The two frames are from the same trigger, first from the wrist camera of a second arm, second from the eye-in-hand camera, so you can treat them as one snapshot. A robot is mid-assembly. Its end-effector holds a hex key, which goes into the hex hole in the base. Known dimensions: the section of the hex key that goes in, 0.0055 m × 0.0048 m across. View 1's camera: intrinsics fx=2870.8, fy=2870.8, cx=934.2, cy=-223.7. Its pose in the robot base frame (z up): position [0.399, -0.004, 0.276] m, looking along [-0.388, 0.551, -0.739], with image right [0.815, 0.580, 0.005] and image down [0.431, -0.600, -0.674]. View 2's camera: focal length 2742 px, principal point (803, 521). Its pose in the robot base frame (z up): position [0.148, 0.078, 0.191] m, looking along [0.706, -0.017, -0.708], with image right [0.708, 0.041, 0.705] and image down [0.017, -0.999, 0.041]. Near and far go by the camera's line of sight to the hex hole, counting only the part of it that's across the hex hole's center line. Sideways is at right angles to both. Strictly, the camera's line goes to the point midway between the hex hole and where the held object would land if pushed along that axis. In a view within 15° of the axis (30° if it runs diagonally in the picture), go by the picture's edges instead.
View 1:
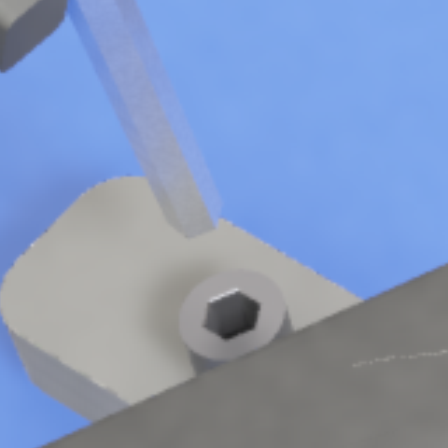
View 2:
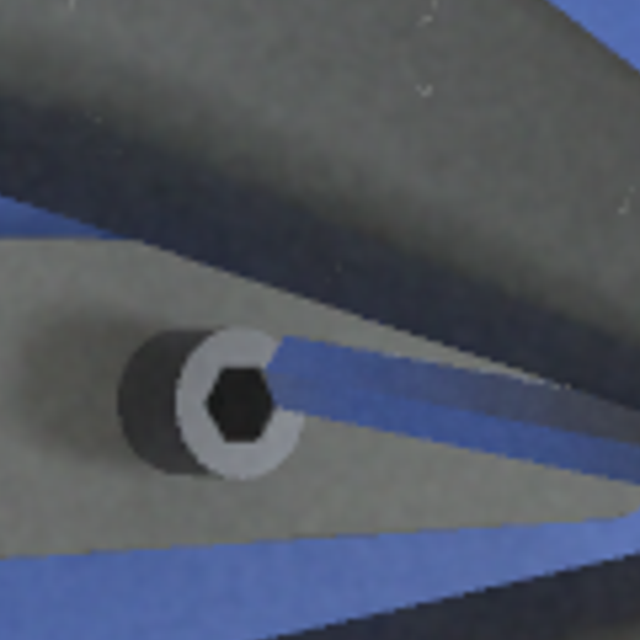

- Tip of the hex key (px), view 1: (196, 214)
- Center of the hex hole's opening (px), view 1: (232, 314)
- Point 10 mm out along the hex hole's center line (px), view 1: (213, 259)
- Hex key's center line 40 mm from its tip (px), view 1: (108, 22)
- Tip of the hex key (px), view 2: (293, 372)
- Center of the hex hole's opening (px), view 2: (242, 403)
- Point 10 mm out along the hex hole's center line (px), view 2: (325, 404)
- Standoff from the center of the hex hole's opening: 11.8 mm
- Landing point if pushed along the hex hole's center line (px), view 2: (194, 371)
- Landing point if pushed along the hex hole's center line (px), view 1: (217, 280)
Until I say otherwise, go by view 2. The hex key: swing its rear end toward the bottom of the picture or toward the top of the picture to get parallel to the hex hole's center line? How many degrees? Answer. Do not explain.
Up, 7°
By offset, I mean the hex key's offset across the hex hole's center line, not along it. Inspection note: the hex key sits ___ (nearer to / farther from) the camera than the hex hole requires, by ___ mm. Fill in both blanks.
Nearer to, 3.8 mm
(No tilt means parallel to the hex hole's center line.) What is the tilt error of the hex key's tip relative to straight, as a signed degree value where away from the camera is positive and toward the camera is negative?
-6°
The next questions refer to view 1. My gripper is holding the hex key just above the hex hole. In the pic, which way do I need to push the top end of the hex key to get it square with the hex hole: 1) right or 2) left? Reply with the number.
1
